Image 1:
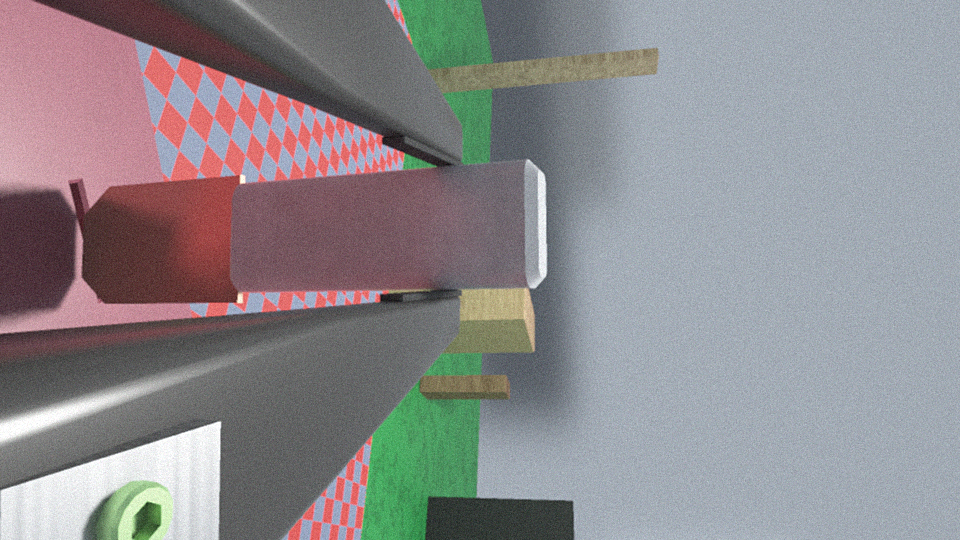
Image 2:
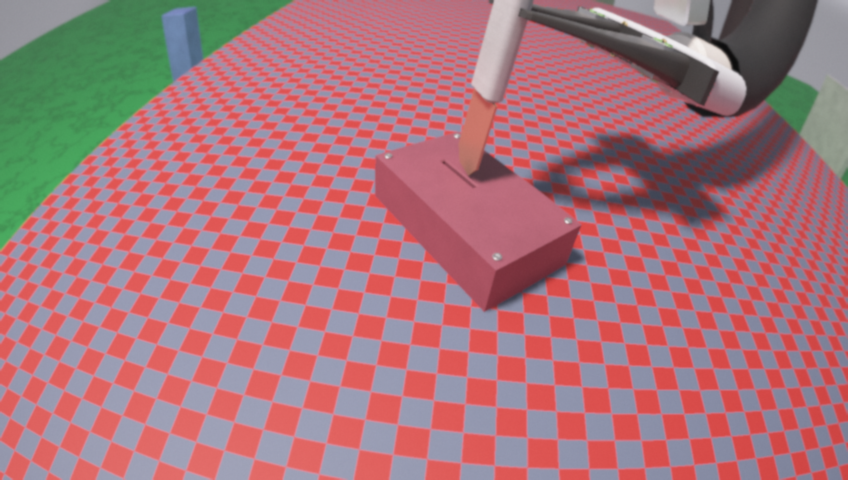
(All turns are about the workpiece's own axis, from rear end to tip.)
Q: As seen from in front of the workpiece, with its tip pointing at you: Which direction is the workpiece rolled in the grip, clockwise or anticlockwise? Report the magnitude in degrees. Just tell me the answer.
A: 3.4° anticlockwise
